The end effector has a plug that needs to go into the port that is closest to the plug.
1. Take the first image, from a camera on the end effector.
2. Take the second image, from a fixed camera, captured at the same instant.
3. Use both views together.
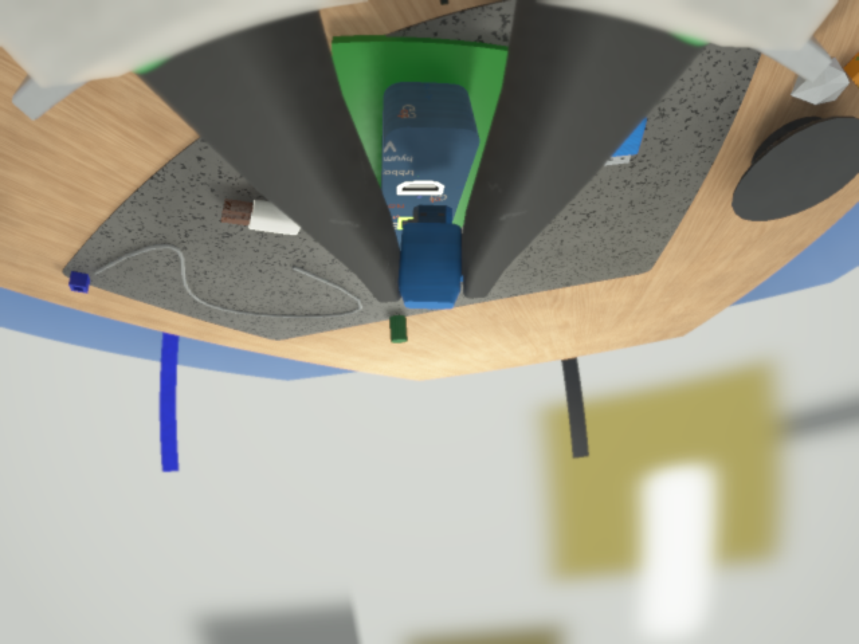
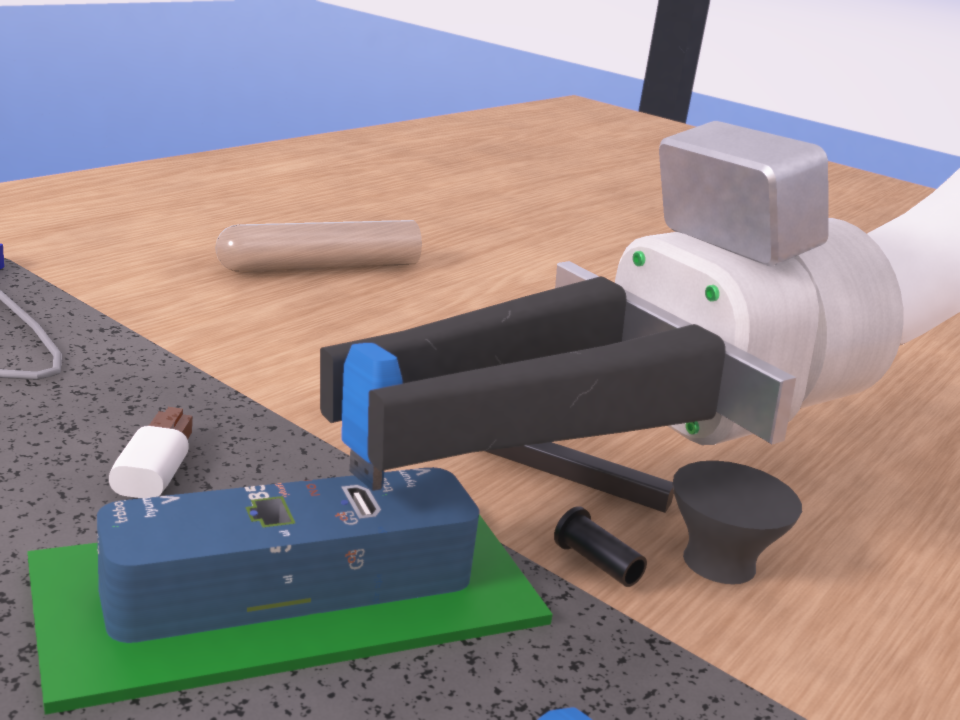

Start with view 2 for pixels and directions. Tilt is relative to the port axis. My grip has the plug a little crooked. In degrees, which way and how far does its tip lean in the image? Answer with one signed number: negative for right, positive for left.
-3°
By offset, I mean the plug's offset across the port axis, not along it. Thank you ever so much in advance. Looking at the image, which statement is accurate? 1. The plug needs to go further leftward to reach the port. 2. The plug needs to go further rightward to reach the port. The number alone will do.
1
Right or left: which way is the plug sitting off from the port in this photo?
right
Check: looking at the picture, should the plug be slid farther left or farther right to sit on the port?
Farther left
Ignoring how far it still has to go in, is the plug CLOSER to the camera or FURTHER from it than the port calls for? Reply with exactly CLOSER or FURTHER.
CLOSER
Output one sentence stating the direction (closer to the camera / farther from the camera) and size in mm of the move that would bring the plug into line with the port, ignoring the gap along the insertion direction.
Move it 3.6 mm farther from the camera.
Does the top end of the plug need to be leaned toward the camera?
Yes
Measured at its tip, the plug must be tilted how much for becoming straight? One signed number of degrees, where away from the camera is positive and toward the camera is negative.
+7°
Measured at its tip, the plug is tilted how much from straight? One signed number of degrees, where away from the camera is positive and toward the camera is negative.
-7°
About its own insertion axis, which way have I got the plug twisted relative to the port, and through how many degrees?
Counterclockwise, through 8 degrees.
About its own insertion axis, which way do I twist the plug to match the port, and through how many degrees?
Clockwise, through 8 degrees.
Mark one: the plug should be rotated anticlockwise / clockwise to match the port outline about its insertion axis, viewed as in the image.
clockwise
